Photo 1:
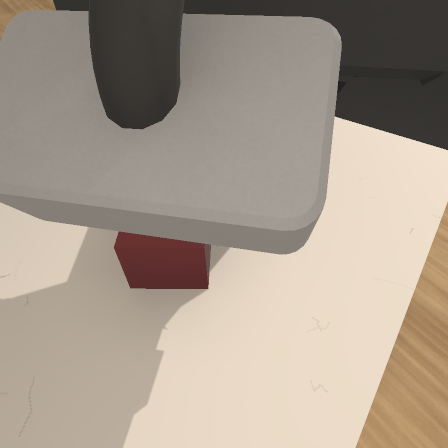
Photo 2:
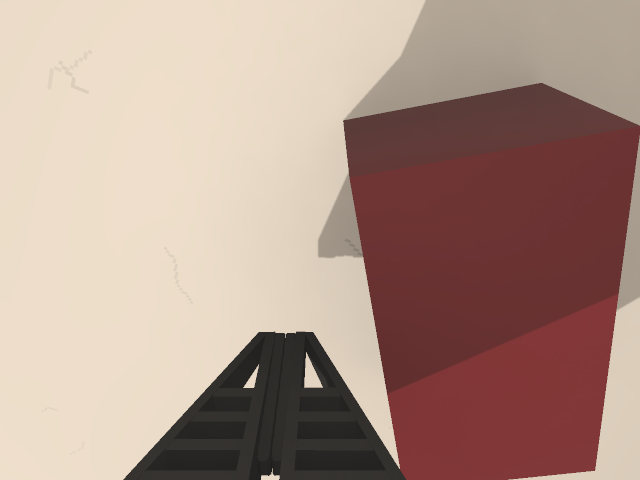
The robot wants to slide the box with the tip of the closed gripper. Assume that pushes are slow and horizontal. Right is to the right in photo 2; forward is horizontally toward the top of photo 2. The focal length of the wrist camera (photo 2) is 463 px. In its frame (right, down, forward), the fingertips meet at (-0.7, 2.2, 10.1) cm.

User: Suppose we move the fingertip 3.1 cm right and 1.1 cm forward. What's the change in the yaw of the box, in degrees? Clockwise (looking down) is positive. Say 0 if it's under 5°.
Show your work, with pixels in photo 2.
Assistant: The push goes from (286, 340) to (434, 301).
In photo 2, it goes mostly right.
The center of mass is at (469, 296).
The push's line passes through the center of mass.
Pushing right, through the center of mass, slides it with almost no turn.
Answer: 0
